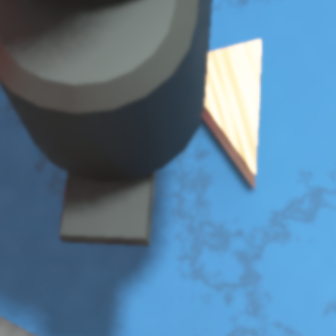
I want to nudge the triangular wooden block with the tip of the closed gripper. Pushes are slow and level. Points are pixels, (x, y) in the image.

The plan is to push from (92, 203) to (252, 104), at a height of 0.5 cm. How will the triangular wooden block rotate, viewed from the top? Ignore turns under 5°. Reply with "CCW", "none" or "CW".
CCW
